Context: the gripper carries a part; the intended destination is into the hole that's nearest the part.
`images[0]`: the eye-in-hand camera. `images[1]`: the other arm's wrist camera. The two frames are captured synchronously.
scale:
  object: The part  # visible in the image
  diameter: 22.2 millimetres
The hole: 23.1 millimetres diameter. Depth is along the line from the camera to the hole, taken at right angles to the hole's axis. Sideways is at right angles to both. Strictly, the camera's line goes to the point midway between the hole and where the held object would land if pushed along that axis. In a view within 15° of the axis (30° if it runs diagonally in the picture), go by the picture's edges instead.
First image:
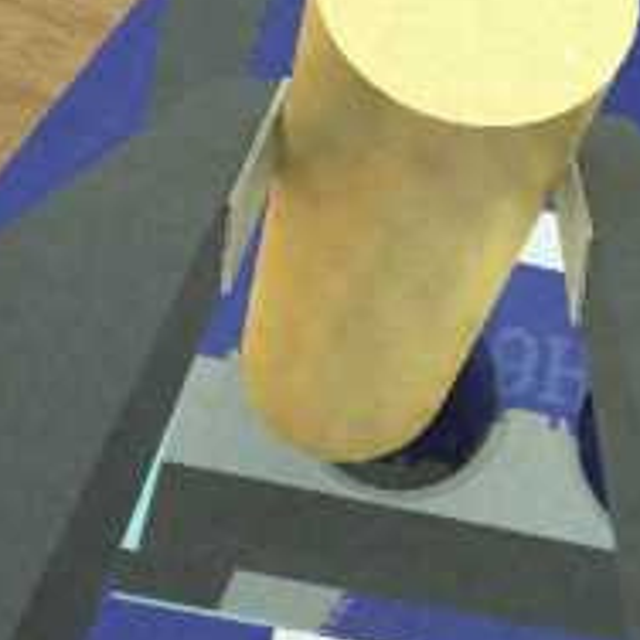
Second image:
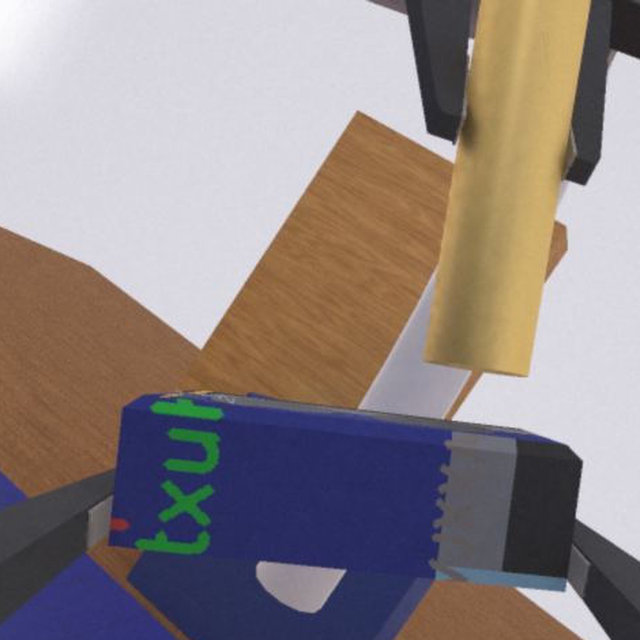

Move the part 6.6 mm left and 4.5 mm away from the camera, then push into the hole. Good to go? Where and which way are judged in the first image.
Not yet. That move goes the wrong way. Move the part 6.6 mm right and 4.5 mm away from the camera. Then push it straight in.

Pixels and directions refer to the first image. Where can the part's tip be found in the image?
[348, 354]

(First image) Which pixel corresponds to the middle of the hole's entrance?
[402, 382]

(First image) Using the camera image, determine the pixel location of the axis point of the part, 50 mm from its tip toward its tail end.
[420, 147]

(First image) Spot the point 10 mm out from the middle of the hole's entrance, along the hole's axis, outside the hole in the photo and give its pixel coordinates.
[418, 352]

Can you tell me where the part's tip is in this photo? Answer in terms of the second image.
[475, 369]

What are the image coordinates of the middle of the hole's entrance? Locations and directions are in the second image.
[433, 423]

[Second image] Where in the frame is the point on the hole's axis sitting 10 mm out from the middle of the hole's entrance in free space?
[439, 374]

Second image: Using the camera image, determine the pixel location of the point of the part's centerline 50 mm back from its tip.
[514, 129]

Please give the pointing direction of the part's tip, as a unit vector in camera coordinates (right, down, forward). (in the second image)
[-0.16, 0.99, 0.03]

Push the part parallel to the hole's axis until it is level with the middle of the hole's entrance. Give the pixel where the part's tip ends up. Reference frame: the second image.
[467, 426]

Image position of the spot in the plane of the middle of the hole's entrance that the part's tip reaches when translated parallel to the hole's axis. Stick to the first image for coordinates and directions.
[331, 390]

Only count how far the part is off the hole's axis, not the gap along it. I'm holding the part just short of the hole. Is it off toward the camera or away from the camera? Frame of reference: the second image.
It's off away from the camera.

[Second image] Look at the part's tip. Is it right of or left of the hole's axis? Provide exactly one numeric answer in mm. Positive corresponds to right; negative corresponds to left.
7.2

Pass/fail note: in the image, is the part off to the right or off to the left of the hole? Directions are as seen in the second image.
Off to the right
